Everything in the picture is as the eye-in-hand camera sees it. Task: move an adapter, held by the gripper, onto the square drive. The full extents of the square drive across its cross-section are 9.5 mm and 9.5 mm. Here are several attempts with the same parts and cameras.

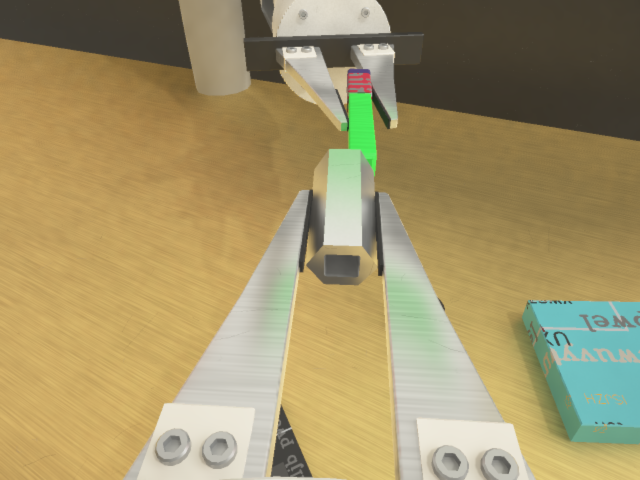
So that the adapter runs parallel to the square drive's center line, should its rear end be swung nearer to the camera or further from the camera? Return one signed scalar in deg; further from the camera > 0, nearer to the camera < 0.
-8.5
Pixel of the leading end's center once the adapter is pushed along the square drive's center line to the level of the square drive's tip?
(344, 166)
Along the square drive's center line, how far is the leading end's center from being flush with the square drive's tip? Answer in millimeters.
2.3 mm

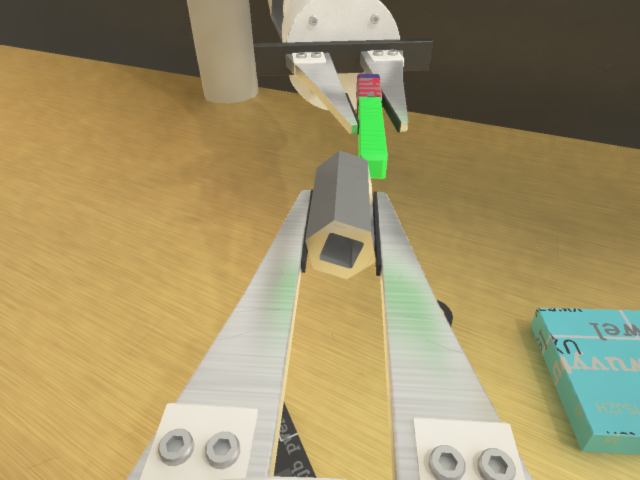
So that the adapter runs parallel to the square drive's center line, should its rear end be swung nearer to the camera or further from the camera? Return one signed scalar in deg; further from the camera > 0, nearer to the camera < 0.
2.0
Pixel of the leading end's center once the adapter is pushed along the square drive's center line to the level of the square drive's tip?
(344, 173)
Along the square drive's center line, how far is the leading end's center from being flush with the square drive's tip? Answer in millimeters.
2.0 mm

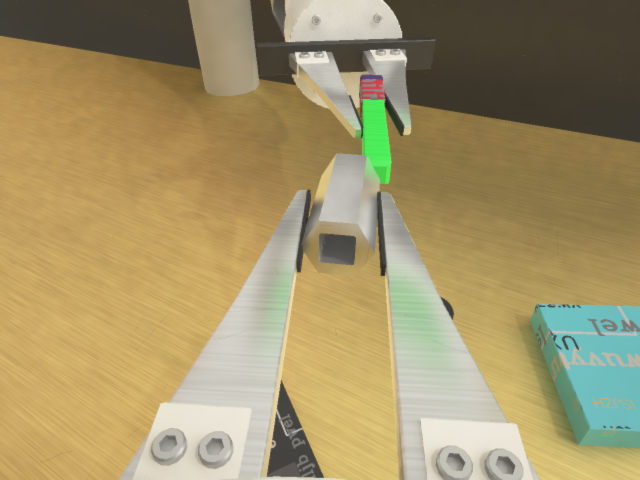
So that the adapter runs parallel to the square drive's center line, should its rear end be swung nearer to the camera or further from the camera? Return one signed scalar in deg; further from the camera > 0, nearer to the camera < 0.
4.7
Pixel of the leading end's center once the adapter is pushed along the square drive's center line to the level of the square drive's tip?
(350, 172)
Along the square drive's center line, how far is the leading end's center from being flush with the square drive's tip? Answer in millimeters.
3.5 mm

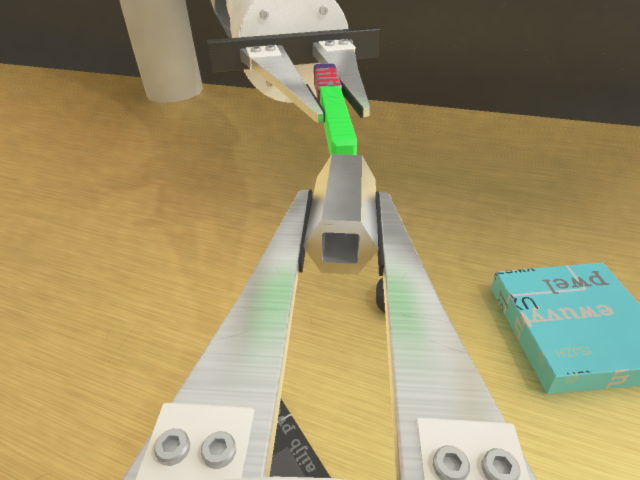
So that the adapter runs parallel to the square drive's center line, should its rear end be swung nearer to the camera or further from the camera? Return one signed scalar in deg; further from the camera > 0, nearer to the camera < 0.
7.2
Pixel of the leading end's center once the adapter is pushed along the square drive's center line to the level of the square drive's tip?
(341, 159)
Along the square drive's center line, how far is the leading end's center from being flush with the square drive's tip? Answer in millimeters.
13.4 mm

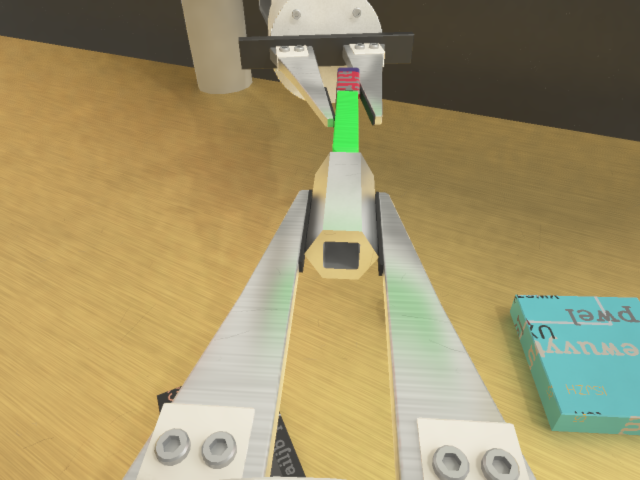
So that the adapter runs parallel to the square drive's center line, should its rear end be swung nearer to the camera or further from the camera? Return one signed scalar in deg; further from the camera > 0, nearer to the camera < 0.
0.0
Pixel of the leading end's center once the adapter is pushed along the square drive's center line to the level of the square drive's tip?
(345, 161)
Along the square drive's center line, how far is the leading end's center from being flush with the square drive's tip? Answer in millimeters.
9.4 mm

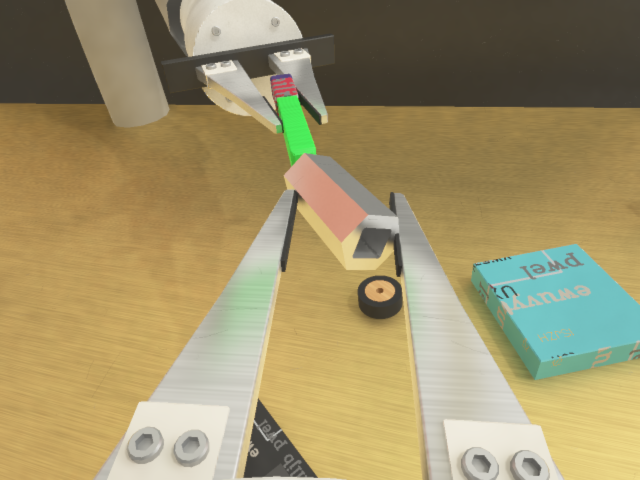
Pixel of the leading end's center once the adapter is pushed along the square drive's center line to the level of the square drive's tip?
(304, 162)
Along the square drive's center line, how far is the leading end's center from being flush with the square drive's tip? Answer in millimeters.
11.9 mm

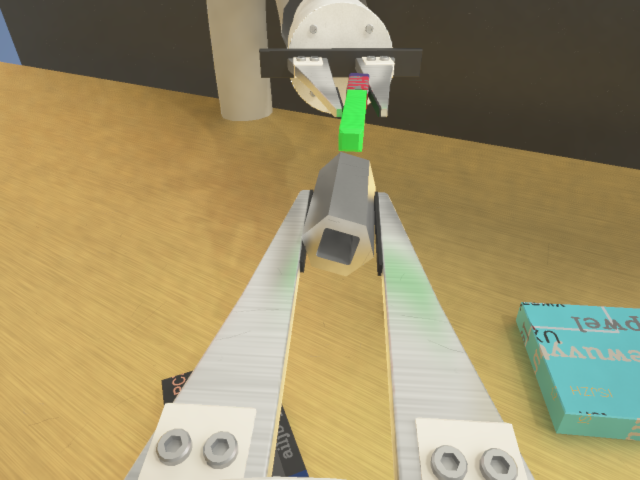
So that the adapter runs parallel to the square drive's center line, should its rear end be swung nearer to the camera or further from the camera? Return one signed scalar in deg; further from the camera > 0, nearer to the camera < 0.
0.5
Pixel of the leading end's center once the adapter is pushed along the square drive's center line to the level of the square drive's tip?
(351, 150)
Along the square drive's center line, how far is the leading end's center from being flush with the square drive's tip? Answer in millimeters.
24.4 mm

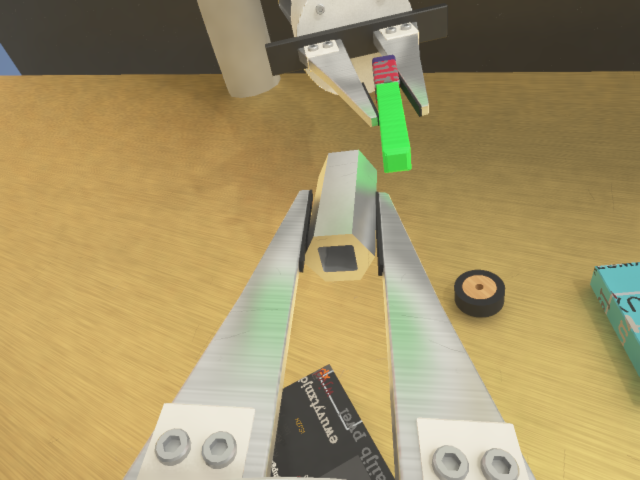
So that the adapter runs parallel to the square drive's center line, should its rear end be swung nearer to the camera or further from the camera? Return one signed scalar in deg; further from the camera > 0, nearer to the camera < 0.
0.6
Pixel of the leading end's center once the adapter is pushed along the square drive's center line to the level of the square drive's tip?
(347, 169)
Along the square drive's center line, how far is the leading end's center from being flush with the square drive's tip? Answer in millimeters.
2.3 mm
